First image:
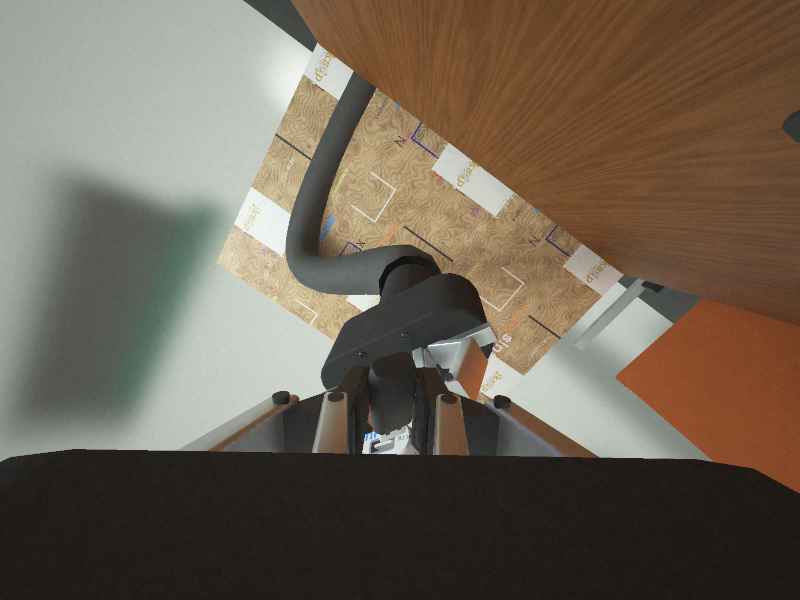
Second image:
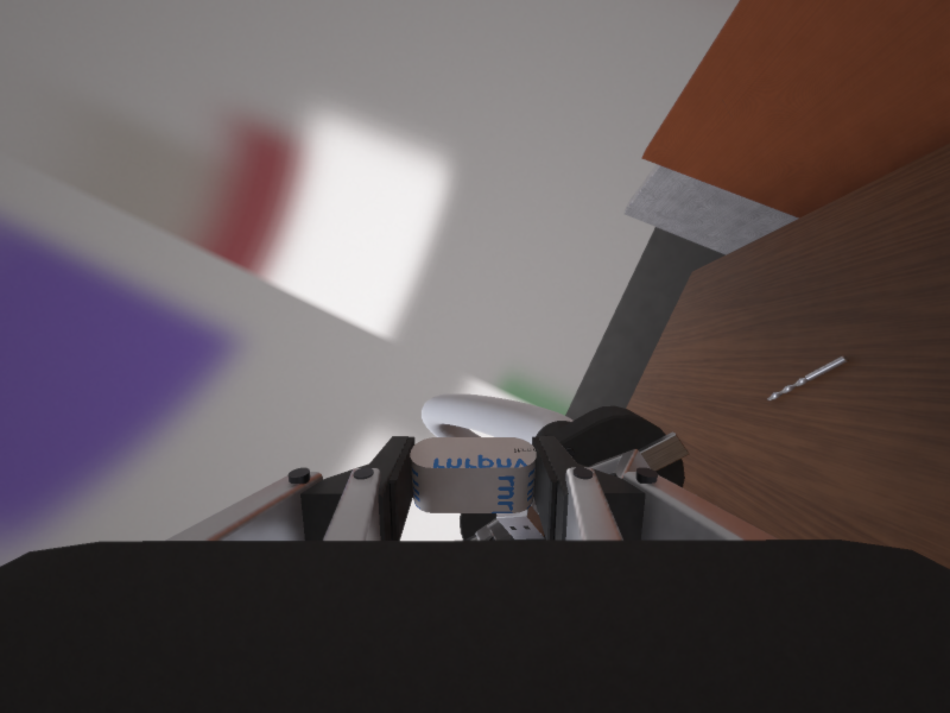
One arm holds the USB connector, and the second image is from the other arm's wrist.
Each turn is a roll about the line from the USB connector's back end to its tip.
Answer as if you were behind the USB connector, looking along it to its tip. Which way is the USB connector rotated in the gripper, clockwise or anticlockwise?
Anticlockwise
